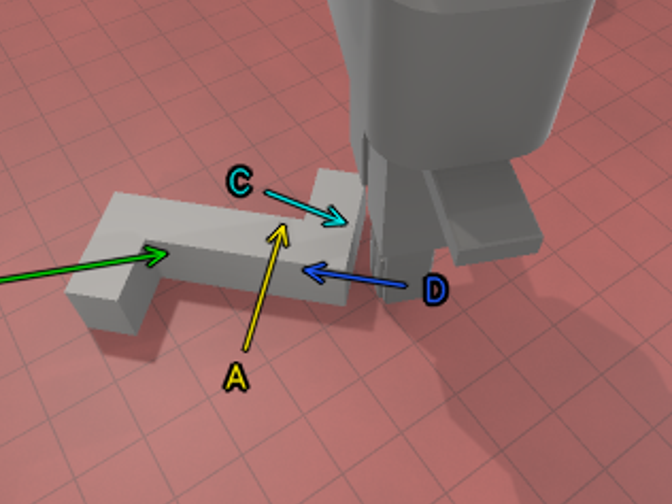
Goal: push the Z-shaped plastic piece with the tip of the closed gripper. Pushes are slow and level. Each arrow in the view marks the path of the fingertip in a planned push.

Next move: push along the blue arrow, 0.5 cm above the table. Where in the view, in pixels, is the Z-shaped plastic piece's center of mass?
(230, 249)

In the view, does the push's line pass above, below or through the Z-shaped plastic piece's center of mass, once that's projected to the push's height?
Through it

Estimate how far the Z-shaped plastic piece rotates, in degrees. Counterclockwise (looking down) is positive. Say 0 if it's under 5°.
0
